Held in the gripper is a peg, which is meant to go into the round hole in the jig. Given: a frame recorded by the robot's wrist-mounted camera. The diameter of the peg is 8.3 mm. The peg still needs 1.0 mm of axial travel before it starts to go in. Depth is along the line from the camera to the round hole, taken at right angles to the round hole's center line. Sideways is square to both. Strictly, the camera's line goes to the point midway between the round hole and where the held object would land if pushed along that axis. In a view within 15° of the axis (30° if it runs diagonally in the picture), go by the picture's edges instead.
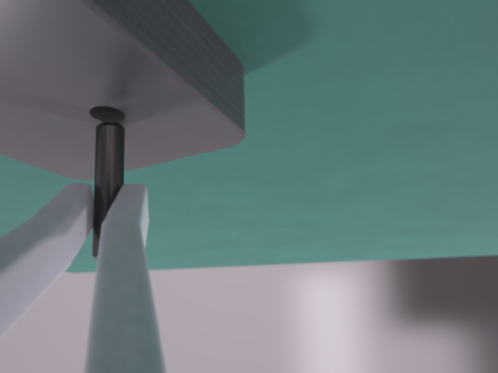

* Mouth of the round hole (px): (107, 114)
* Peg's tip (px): (110, 125)
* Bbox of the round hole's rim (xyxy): [89, 106, 125, 122]
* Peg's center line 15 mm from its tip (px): (109, 174)
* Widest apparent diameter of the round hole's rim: 36 px
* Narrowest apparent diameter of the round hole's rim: 16 px
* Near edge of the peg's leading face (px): (111, 123)
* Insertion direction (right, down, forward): [-0.02, -0.95, 0.32]
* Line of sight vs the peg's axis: 79°
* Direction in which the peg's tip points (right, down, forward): [0.01, -1.00, 0.05]
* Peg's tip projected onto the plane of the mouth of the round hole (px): (111, 122)

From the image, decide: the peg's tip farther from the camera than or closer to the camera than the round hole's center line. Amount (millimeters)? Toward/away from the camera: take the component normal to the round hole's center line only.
4.3 mm farther

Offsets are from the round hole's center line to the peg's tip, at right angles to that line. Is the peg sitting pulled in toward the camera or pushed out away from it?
Pushed out away from the camera, 4.3 mm.

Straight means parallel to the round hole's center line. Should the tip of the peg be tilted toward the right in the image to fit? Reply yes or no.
yes

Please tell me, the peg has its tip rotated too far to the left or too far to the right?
Too far to the left.

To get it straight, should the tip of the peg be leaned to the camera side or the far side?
Lean it 15° to the far side.

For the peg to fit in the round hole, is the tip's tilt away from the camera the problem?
No

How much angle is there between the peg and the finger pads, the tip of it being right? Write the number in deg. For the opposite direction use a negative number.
0
